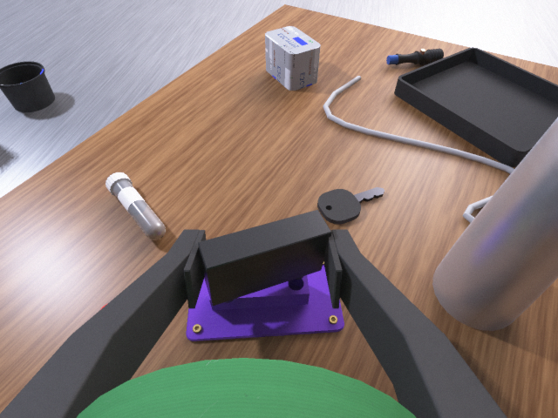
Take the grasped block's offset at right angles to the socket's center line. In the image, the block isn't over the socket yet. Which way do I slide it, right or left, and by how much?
Left, 2.1 mm
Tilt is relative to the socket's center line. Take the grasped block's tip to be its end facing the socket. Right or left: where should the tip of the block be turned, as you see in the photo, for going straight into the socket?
right
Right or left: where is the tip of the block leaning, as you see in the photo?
left
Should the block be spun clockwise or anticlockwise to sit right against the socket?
clockwise
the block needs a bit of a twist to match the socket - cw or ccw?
cw
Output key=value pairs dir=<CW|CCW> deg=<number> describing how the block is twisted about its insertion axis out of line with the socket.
dir=CCW deg=18
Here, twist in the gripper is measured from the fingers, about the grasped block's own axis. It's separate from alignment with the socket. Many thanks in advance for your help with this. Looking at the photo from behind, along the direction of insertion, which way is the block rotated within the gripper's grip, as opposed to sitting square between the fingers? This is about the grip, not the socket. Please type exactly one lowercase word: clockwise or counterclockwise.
counterclockwise
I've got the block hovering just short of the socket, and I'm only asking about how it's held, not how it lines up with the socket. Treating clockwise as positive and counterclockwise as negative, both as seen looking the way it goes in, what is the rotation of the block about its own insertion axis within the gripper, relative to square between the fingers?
-22°
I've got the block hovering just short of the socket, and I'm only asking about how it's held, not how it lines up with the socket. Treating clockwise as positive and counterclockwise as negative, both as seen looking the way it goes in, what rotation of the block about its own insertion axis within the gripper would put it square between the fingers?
22°
